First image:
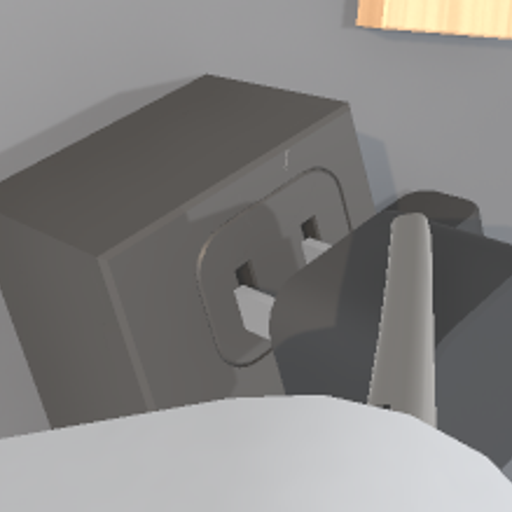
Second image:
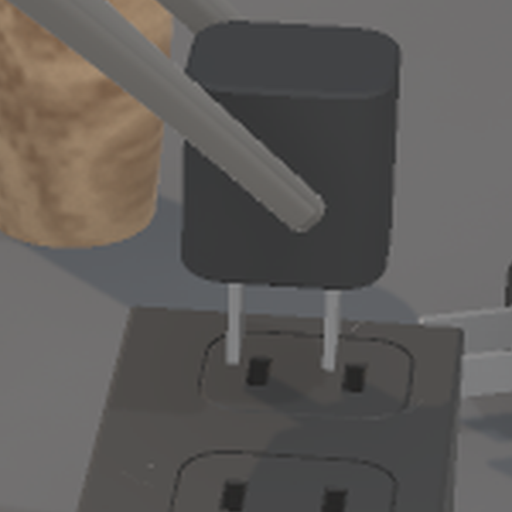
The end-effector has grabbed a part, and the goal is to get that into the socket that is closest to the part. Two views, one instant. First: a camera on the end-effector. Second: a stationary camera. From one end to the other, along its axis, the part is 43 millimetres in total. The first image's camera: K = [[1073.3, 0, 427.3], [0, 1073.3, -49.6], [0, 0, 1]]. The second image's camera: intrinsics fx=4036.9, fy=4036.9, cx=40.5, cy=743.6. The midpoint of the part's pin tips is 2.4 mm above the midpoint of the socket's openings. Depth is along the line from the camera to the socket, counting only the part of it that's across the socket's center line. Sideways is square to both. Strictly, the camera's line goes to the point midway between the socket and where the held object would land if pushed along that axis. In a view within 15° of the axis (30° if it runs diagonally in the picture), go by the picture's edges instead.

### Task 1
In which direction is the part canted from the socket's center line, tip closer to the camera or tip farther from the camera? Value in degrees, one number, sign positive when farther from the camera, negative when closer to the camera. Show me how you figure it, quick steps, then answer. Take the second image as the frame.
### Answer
Tip at [282, 357]
30 mm back along its center line: [290, 151]
If it were straight, that would be at [290, 151]
The difference has a component of 0.0 px closer to the camera
At about 3.42 px/mm, that's 0.0 / 3.42 = 0.0 mm
Its rear end leans asin(0.0 / 30) = 0° that way
Answer: 0

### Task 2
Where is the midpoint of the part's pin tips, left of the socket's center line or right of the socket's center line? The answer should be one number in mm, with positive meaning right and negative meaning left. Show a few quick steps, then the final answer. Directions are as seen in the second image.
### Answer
Tip at [282, 357], socket at [306, 374]
Gap along the axis ≈ 2.4 mm
Pushed straight in, it lands at [282, 373]
Its miss has a component of 24.8 px left
Scale that way ≈ 7.54 px/mm
Offset = 24.8 / 7.54 = 3.3 mm
Answer: -3.3

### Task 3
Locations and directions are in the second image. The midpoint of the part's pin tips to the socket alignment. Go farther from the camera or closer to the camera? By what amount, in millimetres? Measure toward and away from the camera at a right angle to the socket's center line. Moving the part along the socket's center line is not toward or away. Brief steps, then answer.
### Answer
The second image: tip at [282, 357], socket at [306, 374]
The first image: tip at [276, 281], socket at [282, 264]
Let g be the gap along the axis, d the offset away from the second image's camera, and s the offset to the right in the second image
s ≈ -3.3 mm
In the second image it looks 2.1 mm out along the axis: 0.88 g + 0.48 d = 2.1
In the first image it looks 0.0 mm out along the axis: 0.68 g - 0.57 d + 0.46 s = 0.0
Solving: g = 2.3 mm, d = 0.1 mm
Answer: 0.1 mm closer

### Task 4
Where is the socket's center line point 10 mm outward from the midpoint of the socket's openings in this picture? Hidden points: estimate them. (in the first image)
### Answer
[327, 281]

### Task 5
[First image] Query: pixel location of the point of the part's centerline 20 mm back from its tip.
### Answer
[372, 319]

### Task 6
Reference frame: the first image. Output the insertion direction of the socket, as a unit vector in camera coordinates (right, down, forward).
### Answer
[-0.73, -0.04, 0.68]

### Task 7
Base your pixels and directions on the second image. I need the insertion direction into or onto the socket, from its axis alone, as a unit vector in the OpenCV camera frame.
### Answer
[0.00, 0.83, 0.56]

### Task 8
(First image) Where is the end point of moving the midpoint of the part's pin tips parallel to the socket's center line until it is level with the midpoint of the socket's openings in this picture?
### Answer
[265, 277]
